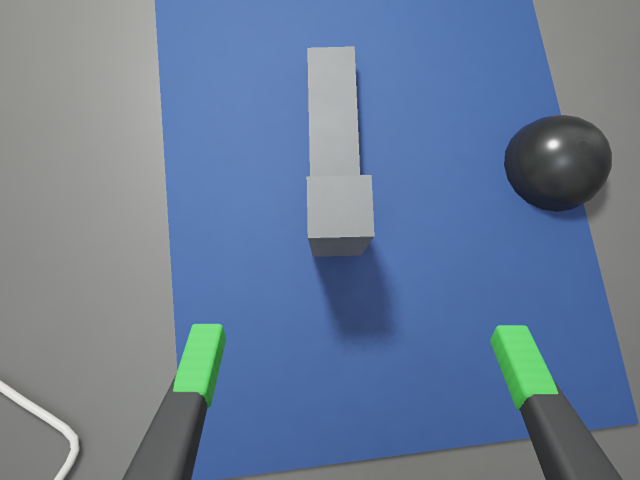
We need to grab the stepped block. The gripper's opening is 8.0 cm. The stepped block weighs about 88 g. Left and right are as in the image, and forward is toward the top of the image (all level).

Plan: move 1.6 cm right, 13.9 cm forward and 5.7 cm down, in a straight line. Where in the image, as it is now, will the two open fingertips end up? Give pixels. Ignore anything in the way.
(296, 42) and (454, 41)

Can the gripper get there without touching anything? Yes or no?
Yes

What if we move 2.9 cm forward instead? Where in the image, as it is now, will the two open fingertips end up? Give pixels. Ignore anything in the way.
(228, 236) and (485, 237)

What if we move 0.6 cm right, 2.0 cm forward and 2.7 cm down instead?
(262, 273) and (474, 274)

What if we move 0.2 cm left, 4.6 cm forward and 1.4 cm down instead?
(234, 197) and (459, 197)

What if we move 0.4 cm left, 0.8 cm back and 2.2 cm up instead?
(182, 373) and (515, 375)

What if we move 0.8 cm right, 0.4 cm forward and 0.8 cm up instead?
(248, 320) and (533, 321)

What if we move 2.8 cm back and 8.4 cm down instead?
(265, 378) and (424, 379)

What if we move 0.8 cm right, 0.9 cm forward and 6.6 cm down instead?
(278, 302) and (447, 303)
